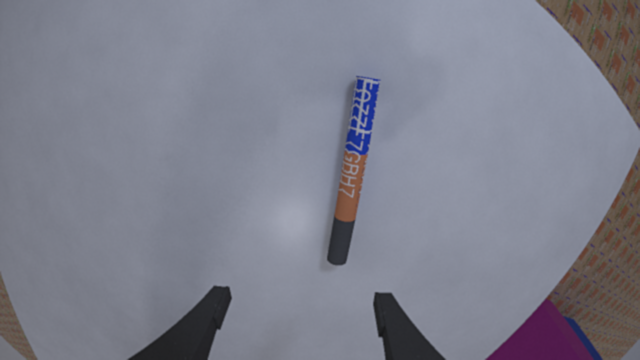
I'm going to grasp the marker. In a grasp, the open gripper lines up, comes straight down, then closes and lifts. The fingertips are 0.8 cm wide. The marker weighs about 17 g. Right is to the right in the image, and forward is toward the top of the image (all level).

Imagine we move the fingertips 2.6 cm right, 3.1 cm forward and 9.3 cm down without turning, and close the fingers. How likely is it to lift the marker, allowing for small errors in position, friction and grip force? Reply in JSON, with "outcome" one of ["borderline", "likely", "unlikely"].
{"outcome": "likely"}

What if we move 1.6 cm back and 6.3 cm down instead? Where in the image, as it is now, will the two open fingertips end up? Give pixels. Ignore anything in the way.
(259, 248) and (359, 250)

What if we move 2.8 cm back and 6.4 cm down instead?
(261, 261) and (358, 264)

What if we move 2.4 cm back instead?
(239, 324) and (368, 330)

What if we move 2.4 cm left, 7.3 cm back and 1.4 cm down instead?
(222, 350) and (322, 359)

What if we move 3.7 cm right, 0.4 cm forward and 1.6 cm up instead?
(303, 313) and (457, 308)

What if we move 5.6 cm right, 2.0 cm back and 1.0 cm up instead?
(344, 337) and (473, 327)

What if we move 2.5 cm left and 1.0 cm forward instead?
(181, 271) and (322, 282)

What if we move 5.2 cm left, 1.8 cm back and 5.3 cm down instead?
(186, 253) and (282, 261)
